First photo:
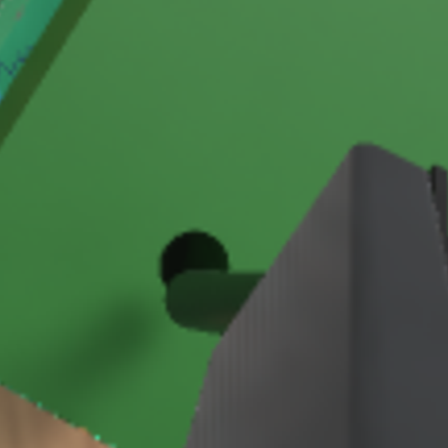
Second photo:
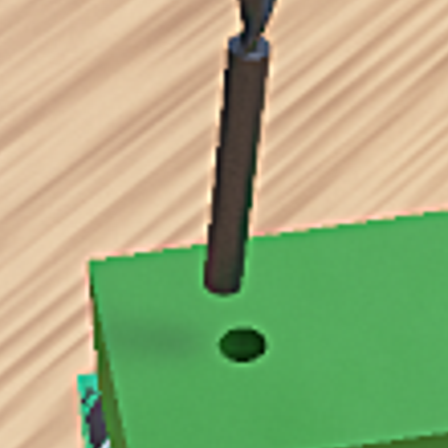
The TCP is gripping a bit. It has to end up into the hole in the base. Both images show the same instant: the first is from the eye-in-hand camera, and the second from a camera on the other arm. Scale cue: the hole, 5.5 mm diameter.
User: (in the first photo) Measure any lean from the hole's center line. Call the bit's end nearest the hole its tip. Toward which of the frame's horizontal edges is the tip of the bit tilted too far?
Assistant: Toward the bottom edge
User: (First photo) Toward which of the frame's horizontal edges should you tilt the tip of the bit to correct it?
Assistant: Toward the top edge
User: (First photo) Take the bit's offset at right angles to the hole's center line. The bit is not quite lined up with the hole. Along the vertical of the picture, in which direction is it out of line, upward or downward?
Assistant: Downward
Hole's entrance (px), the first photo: (194, 266)
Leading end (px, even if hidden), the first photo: (193, 299)
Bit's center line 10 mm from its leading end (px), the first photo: (224, 303)
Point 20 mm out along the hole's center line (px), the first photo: (248, 299)
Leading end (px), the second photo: (222, 285)
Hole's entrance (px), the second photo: (242, 344)
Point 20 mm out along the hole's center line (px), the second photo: (242, 207)
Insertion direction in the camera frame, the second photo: [0.04, 0.57, 0.82]
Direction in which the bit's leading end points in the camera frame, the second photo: [-0.06, 0.60, 0.80]
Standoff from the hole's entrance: 8.7 mm
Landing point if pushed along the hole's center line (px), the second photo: (222, 343)
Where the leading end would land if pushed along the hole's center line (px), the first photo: (172, 285)
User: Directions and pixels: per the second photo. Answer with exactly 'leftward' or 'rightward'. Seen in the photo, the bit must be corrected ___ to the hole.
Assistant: rightward
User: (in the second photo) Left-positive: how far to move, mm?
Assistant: -2.2 mm
